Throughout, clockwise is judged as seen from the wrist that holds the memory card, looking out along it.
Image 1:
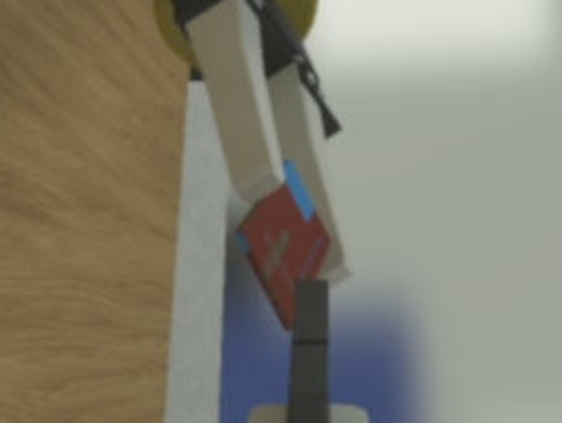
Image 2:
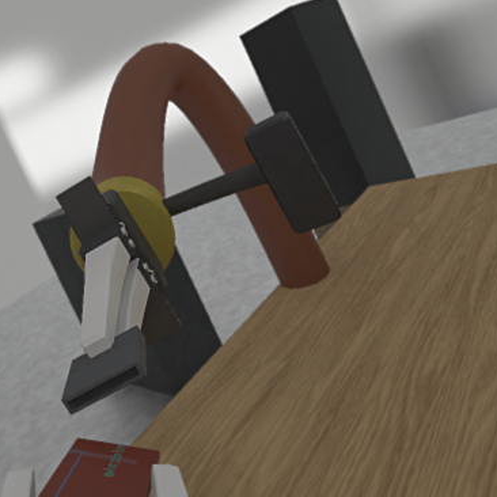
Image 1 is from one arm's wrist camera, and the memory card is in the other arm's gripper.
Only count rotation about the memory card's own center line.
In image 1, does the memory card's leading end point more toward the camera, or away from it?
toward
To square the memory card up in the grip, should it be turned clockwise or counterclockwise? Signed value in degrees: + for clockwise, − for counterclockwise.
-0.7
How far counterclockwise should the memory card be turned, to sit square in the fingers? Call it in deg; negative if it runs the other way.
0.7
